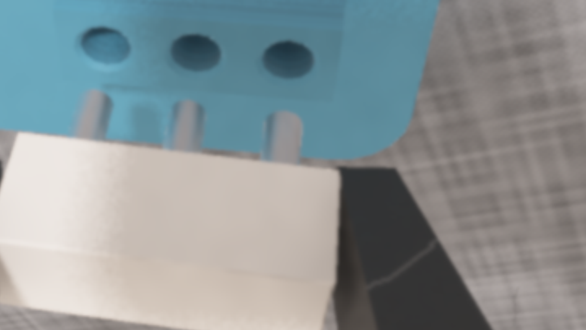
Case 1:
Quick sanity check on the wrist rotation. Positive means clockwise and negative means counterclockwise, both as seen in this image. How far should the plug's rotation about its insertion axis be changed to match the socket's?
-2.3°
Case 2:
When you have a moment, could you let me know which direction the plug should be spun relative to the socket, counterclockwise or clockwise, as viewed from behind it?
Counterclockwise
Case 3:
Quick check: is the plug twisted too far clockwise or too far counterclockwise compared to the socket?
clockwise
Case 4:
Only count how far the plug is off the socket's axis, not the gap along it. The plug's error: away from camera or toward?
Away from the camera.
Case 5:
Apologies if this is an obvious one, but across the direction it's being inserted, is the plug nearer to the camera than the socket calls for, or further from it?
further
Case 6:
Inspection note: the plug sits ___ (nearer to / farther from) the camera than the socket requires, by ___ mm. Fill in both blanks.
Farther from, 2.4 mm
